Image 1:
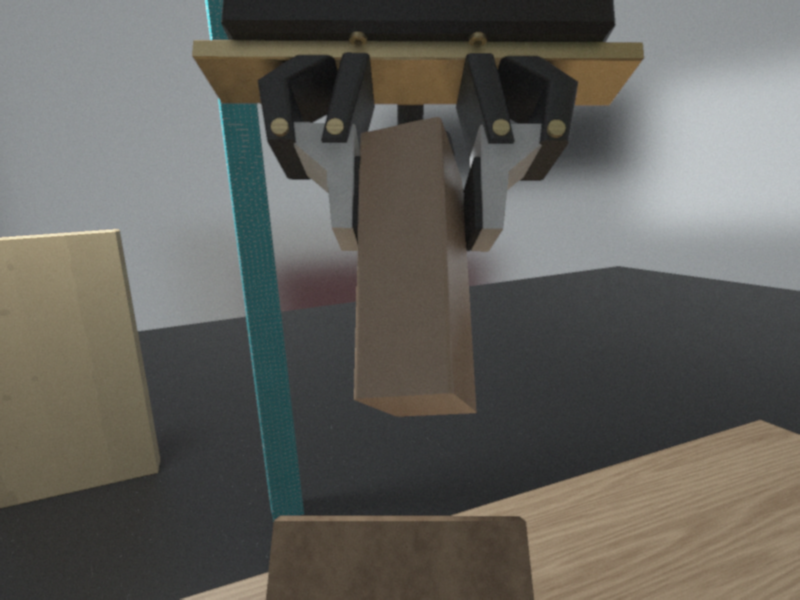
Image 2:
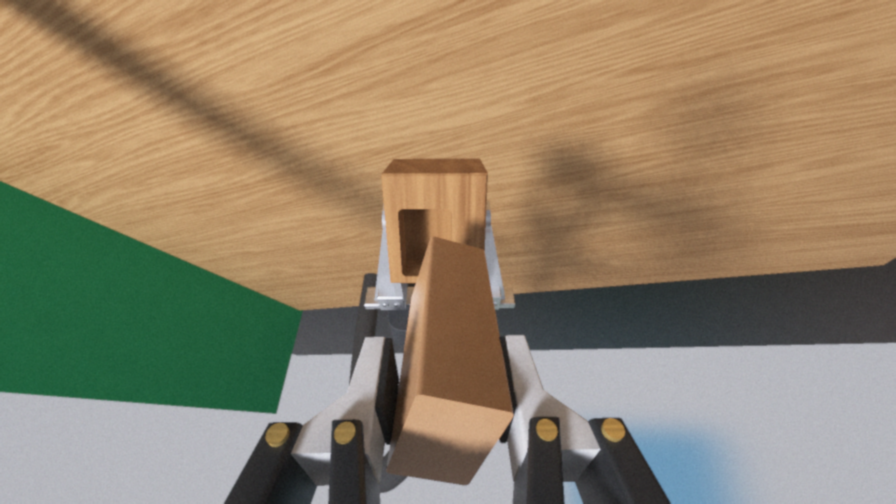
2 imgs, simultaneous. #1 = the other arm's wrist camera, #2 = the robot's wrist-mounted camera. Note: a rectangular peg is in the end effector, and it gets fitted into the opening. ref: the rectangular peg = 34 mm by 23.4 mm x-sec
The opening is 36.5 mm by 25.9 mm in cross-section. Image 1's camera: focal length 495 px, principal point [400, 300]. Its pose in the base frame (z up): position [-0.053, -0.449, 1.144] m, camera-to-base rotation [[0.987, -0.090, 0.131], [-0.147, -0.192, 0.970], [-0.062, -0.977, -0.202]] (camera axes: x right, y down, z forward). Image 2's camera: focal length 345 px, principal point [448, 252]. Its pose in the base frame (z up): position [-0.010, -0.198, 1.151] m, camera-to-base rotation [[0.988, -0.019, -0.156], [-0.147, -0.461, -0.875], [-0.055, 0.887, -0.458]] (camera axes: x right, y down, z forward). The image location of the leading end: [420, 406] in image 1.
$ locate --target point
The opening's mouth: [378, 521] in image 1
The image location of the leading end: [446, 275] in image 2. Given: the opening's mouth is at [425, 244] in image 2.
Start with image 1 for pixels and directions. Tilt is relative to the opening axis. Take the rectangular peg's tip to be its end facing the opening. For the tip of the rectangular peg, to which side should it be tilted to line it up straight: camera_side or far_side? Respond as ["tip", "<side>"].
["tip", "camera_side"]

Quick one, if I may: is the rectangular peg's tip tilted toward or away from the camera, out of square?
Away

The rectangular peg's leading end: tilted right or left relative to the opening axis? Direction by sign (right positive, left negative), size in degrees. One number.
0

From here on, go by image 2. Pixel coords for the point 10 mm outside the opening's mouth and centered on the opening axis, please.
[424, 252]

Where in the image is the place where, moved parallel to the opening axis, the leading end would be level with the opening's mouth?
[446, 250]

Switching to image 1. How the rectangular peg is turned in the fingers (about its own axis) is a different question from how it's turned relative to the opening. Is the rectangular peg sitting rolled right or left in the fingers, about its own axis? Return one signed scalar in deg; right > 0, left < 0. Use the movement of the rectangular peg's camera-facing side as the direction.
-17

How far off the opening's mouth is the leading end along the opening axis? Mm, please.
26.3 mm

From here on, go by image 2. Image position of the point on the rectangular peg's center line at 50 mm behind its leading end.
[445, 368]

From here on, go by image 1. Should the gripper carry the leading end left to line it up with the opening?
Yes

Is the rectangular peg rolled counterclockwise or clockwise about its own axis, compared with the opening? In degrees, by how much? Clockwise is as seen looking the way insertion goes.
Clockwise, 17°

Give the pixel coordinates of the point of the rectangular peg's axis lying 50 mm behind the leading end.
[416, 230]

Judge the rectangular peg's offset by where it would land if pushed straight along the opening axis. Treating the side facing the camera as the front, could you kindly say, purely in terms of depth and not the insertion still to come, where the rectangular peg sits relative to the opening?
In front of it

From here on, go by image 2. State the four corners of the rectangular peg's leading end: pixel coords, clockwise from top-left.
[431, 235], [485, 250], [460, 310], [411, 299]

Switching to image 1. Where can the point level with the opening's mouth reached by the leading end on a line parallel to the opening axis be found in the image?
[422, 520]

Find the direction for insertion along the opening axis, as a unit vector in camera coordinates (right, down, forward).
[0.00, 0.89, -0.45]

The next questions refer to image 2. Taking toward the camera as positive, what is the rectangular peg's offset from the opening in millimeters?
-2.9 mm

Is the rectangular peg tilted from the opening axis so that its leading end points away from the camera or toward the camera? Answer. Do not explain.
Toward

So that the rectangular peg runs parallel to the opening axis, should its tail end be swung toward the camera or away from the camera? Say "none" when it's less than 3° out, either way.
Toward
